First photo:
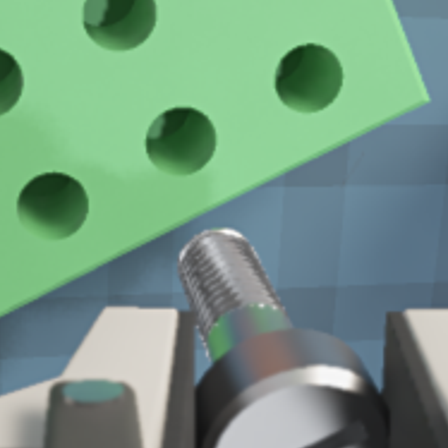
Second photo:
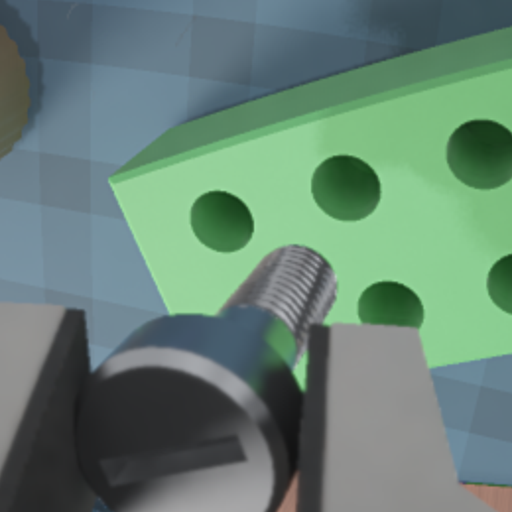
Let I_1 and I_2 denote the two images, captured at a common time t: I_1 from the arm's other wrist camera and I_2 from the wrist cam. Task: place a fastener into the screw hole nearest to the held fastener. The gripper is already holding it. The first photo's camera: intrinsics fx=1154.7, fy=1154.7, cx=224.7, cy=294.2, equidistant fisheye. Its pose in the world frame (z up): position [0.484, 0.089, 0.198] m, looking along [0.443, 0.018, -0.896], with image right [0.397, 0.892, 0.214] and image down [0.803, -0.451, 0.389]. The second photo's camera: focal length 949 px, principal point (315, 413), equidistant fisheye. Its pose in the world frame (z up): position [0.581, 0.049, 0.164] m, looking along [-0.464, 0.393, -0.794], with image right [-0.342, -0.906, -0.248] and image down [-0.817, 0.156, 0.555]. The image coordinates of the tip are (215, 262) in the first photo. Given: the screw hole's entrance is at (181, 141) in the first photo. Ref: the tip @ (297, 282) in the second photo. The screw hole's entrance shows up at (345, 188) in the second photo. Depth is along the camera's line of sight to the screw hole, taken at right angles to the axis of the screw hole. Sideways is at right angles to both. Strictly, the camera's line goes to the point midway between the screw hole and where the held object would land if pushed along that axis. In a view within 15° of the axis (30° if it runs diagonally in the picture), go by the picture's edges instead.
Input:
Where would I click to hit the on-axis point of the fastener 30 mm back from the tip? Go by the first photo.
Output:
(275, 398)
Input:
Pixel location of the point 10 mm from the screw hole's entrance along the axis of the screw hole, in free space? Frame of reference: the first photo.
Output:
(193, 159)
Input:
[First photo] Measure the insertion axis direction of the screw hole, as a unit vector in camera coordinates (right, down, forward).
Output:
[-0.21, -0.39, 0.90]
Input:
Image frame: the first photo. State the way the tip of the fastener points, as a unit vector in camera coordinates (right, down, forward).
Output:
[-0.21, -0.48, 0.85]
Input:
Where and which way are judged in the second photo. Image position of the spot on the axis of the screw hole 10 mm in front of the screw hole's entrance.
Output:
(330, 212)
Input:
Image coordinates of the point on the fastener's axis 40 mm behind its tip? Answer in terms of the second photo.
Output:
(172, 459)
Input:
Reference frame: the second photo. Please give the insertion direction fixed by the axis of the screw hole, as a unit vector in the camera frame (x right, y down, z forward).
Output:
[0.25, -0.55, 0.79]
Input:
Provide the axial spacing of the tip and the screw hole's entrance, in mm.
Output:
40.3 mm
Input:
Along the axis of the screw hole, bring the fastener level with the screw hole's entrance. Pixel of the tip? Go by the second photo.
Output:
(367, 167)
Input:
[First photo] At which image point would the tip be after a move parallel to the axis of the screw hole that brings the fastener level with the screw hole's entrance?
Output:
(161, 168)
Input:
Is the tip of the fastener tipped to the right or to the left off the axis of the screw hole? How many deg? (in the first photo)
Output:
right, 3°
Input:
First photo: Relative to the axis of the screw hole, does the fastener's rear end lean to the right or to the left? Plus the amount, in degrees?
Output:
left, 3°
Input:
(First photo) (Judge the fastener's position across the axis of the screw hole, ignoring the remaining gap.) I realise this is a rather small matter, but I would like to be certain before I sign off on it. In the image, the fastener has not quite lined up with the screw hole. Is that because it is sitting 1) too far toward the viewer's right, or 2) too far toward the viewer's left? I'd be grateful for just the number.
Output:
2
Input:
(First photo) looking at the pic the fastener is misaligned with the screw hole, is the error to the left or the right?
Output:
to the left
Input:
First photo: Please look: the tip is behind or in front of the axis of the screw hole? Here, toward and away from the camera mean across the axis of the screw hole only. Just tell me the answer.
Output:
behind
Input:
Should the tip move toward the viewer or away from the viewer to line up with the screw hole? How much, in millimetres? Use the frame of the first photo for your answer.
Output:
toward, 2.0 mm
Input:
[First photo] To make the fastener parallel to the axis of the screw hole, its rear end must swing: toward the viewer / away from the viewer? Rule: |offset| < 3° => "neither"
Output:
toward
